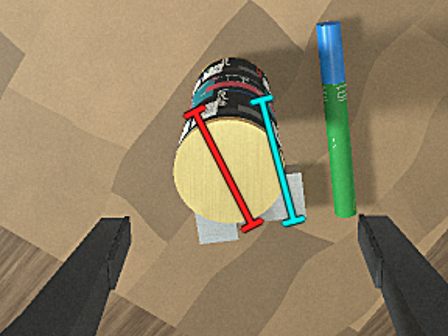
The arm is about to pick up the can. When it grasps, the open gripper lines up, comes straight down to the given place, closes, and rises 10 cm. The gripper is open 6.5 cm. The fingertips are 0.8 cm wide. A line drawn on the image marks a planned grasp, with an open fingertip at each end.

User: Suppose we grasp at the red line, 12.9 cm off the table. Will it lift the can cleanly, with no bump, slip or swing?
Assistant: Yes
